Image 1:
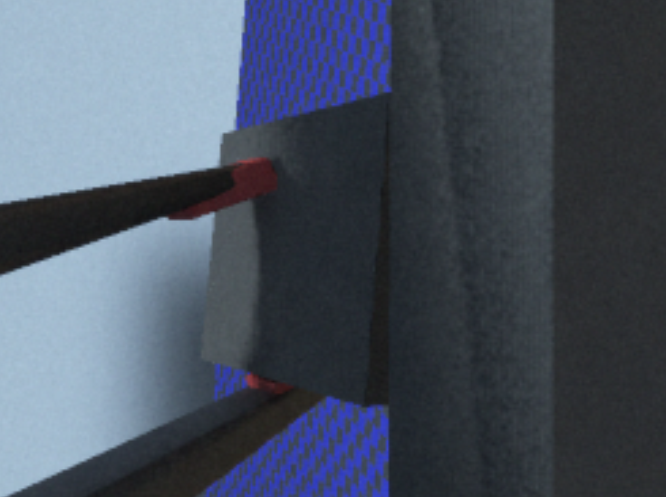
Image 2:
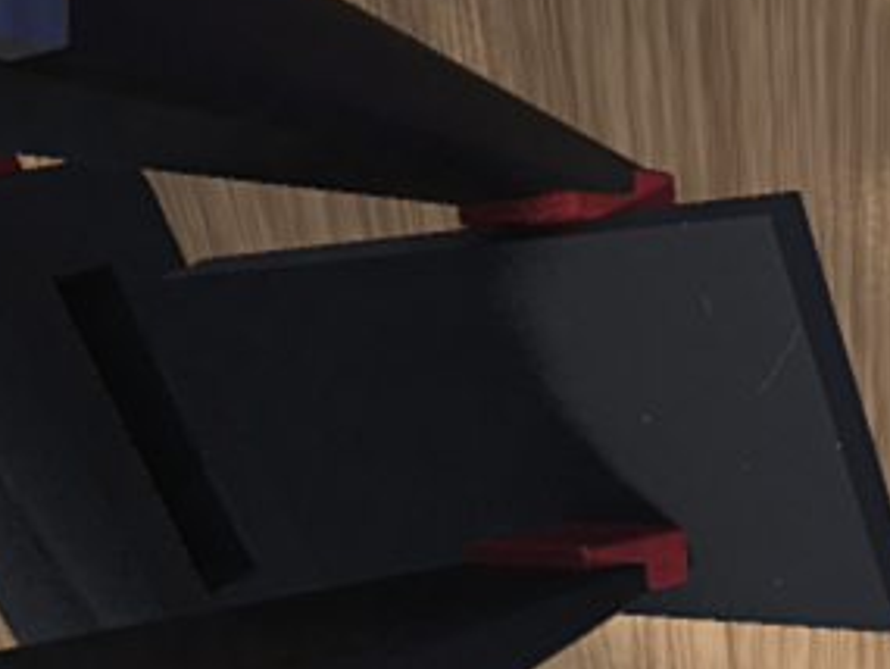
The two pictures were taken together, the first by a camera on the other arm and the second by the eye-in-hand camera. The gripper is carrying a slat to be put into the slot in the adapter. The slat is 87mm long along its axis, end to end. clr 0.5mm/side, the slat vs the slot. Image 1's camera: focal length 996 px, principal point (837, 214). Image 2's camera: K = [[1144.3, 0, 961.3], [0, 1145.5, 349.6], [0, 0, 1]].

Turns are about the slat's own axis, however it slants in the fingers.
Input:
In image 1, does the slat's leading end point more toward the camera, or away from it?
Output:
toward
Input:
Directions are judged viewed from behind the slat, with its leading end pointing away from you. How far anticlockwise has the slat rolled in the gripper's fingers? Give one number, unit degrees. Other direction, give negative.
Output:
27
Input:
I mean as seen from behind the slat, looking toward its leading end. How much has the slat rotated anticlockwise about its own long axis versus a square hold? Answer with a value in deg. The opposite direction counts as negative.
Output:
27
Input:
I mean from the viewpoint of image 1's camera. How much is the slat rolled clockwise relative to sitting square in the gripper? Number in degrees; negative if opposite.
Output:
27
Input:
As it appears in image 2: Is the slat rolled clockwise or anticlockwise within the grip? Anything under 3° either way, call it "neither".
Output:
anticlockwise
